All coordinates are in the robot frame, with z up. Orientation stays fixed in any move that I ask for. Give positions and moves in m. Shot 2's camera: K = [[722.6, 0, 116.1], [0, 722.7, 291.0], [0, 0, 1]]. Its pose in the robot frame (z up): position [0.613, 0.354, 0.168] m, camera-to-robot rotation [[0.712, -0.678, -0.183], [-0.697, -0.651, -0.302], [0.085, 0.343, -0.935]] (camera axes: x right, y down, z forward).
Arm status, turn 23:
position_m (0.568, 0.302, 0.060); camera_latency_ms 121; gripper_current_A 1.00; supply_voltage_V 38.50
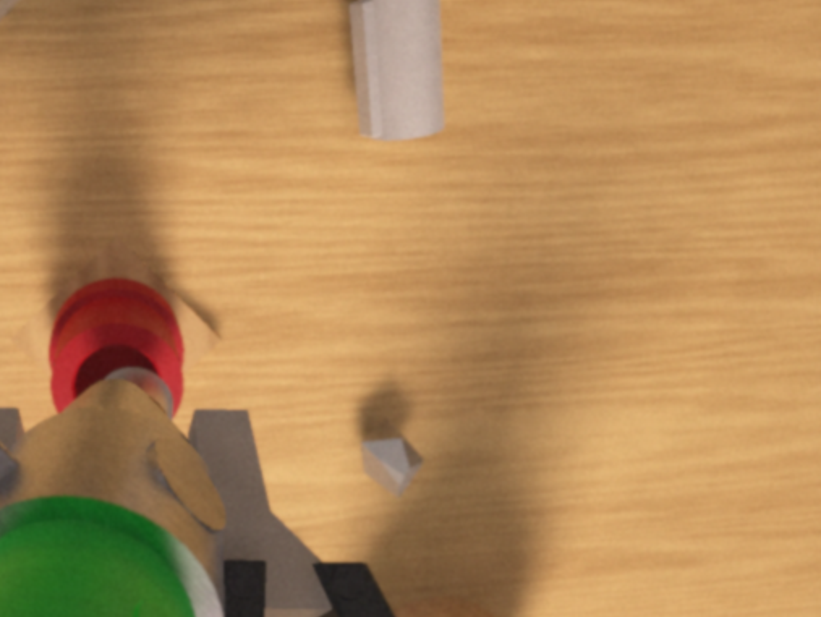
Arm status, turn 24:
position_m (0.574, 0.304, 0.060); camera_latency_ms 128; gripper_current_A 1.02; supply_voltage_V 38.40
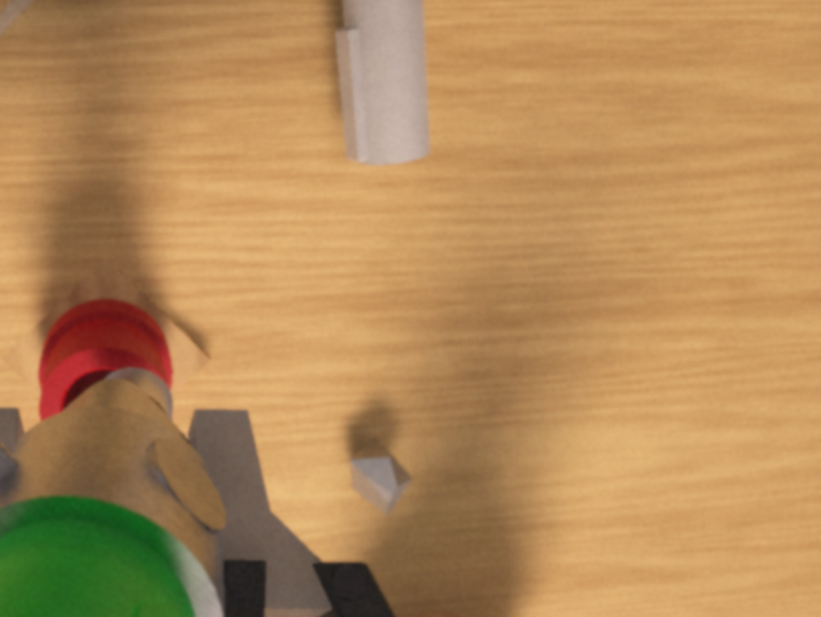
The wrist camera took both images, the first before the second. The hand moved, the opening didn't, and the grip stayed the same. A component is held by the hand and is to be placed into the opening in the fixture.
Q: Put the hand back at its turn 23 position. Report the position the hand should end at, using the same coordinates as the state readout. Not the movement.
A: (0.568, 0.302, 0.060)
